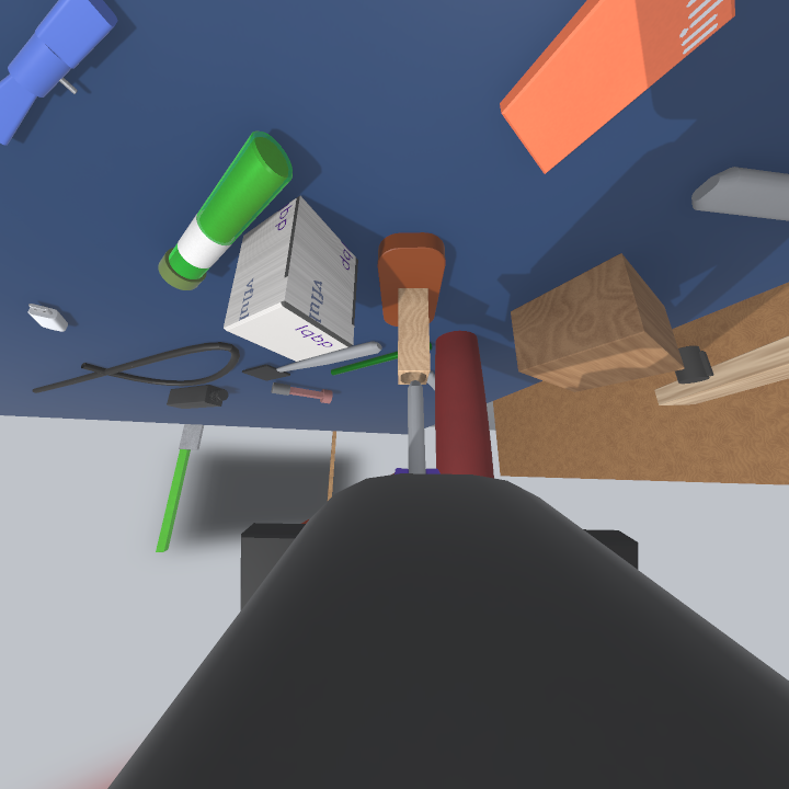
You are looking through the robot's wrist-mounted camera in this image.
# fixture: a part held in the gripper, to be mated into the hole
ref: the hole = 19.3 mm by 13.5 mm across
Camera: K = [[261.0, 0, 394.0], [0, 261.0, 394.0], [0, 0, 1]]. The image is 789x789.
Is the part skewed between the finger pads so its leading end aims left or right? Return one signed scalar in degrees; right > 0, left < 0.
0
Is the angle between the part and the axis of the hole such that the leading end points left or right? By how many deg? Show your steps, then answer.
Leading end at (414, 383)
30 mm back along its center line: (416, 439)
If it were straight, that would be at (415, 439)
The difference has a component of 0.5 px right
At about 2.01 px/mm, that's 0.5 / 2.01 = 0.2 mm
Its rear end leans asin(0.2 / 30) = 0° that way
Final answer: 0°
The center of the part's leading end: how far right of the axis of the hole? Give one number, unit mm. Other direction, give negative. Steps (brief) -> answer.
Leading end at (414, 383), hole at (413, 378)
Gap along the axis ≈ 2.2 mm
Pushed straight in, it lands at (414, 379)
Its miss has a component of 1.7 px right
Scale that way ≈ 1.87 px/mm
Offset = 1.7 / 1.87 = 0.9 mm
Final answer: 0.9
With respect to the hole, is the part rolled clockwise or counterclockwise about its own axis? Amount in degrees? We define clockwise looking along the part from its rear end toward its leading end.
0°
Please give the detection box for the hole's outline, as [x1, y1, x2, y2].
[400, 371, 426, 384]
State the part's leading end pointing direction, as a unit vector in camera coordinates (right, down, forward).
[0.01, -0.93, 0.36]
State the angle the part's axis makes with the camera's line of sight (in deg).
67°
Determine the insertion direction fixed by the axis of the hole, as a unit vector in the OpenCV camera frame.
[0.01, -0.96, 0.28]
